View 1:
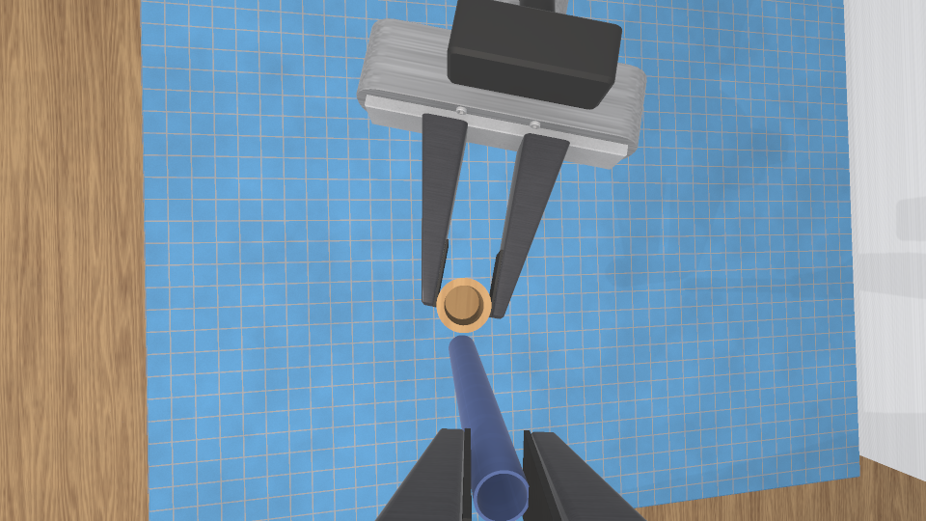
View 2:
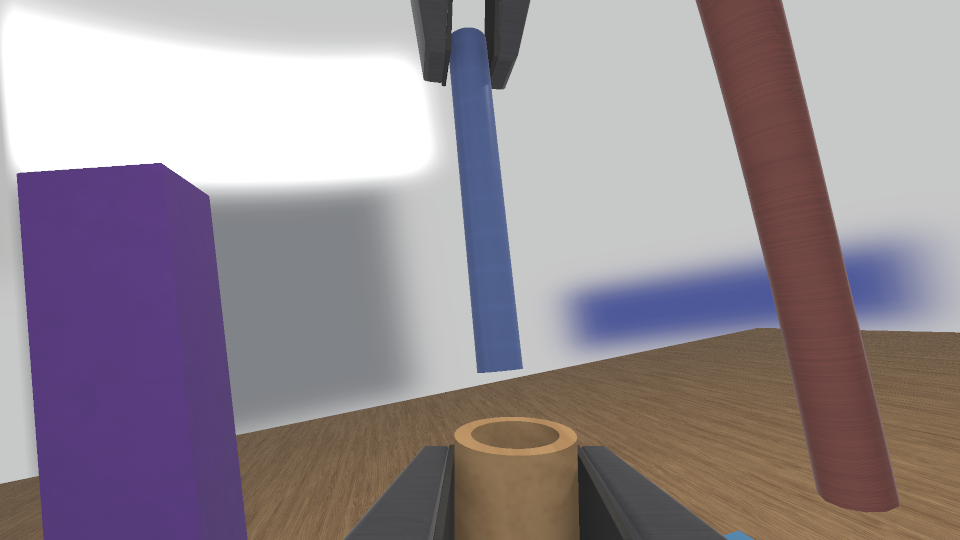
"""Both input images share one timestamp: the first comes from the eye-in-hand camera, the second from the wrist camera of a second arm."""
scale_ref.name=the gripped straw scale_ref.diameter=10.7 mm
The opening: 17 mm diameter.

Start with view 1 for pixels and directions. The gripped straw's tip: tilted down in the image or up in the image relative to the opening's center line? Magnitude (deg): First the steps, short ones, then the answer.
Tip at (461, 348)
50 mm back along its center line: (476, 403)
If it were straight, that would be at (466, 376)
The difference has a component of 27.9 px down in the image
At about 3.65 px/mm, that's 27.9 / 3.65 = 7.6 mm
Its tail end leans asin(7.6 / 50) = 9° that way, so its tip points up in the image
Final answer: Up, 9 deg

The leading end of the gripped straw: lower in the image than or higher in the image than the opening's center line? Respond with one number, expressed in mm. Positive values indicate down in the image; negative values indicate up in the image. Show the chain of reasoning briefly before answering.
Tip at (461, 348), opening at (463, 305)
Gap along the axis ≈ 9.2 mm
Pushed straight in, it lands at (461, 344)
Its miss has a component of 39.4 px down in the image
Scale that way ≈ 2.38 px/mm
Offset = 39.4 / 2.38 = 16.6 mm
Final answer: 16.6

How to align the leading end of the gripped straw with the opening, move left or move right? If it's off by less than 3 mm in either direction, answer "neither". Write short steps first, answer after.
Tip at (461, 348), opening at (463, 305)
Gap along the axis ≈ 9.2 mm
Pushed straight in, it lands at (461, 344)
Its miss has a component of 2.6 px left
Scale that way ≈ 2.36 px/mm
Offset = 2.6 / 2.36 = 1.1 mm
Final answer: neither

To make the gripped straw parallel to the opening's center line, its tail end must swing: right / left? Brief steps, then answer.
Tip at (461, 348)
50 mm back along its center line: (476, 403)
If it were straight, that would be at (466, 376)
The difference has a component of 10.5 px right
At about 3.58 px/mm, that's 10.5 / 3.58 = 2.9 mm
Its tail end leans asin(2.9 / 50) = 3° that way, so its tip points left
Final answer: Left
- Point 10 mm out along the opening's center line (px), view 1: (464, 306)
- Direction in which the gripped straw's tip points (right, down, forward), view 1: [-0.09, -0.10, 0.99]
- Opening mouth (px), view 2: (514, 433)
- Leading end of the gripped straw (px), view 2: (500, 370)
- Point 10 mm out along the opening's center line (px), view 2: (514, 380)
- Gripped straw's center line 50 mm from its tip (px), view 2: (480, 172)
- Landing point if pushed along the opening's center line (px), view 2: (500, 411)

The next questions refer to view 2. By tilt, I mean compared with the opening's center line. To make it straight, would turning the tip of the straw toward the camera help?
No
